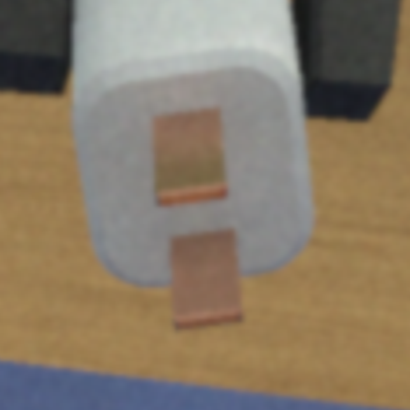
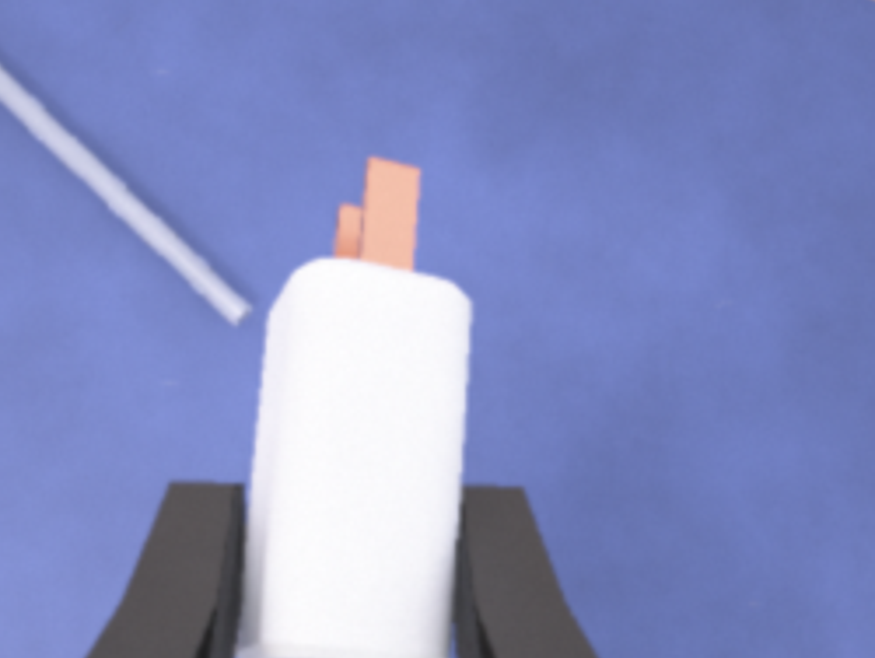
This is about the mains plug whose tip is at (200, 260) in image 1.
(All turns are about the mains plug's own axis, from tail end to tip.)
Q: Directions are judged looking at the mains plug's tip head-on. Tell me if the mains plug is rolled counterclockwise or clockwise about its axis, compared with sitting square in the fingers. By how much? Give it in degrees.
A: 15.7° counterclockwise
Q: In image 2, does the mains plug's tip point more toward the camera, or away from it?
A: away
